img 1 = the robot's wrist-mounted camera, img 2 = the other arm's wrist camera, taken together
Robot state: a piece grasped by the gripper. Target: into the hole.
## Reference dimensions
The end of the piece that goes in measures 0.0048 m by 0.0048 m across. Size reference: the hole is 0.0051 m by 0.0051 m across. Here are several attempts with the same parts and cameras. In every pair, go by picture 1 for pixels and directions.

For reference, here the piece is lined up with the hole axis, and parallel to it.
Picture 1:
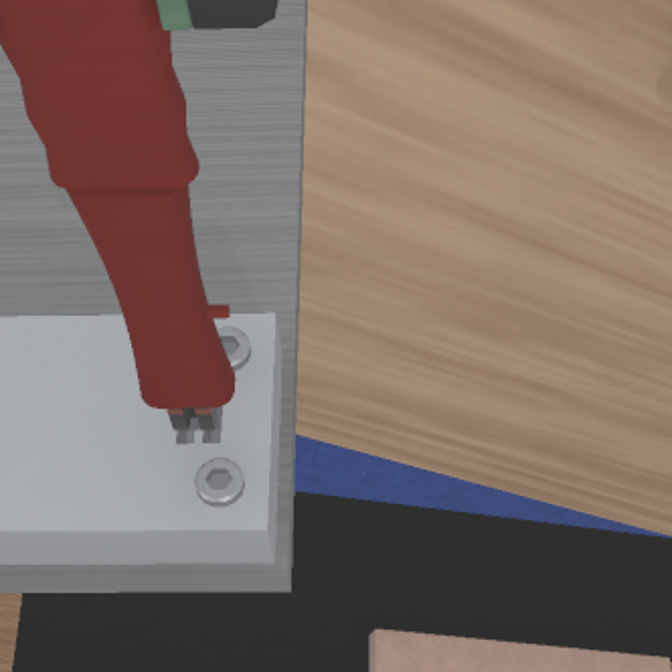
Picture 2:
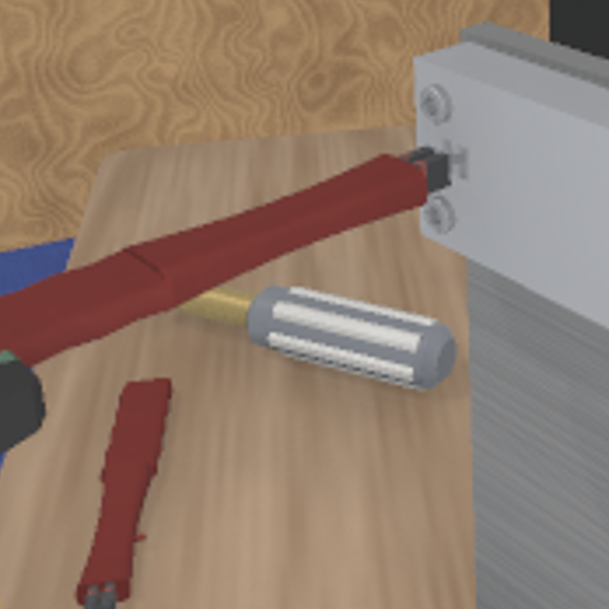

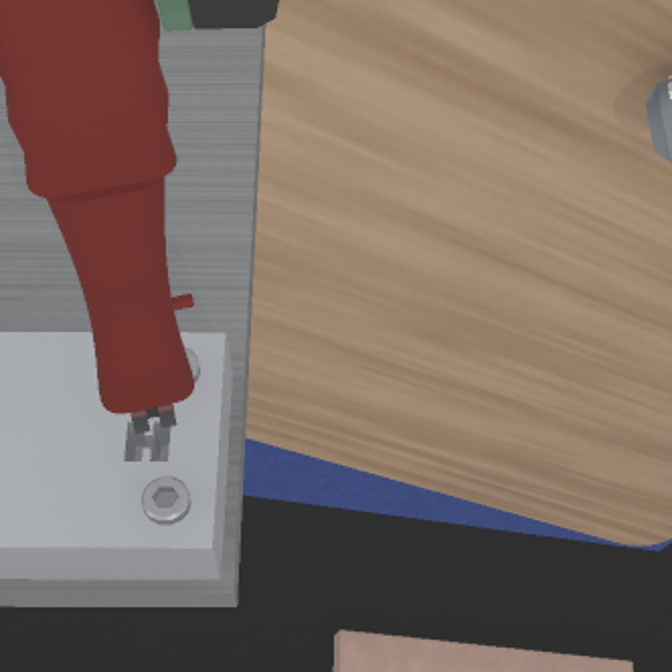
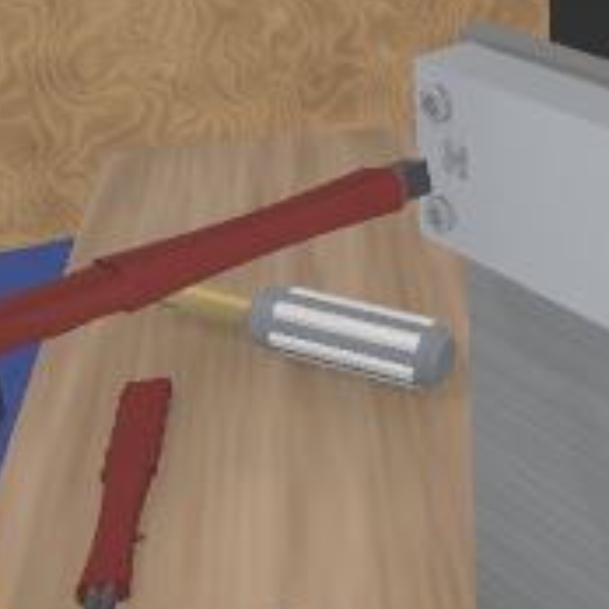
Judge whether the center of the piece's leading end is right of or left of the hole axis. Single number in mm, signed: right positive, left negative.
1.5

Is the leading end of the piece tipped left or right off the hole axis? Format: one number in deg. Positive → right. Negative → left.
-2.4

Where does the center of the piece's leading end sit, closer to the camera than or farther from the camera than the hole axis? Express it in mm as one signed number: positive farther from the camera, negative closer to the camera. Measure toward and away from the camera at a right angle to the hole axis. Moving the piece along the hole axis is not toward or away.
0.6

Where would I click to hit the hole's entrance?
[147, 441]

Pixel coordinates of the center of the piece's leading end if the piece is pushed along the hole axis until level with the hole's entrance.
[158, 434]
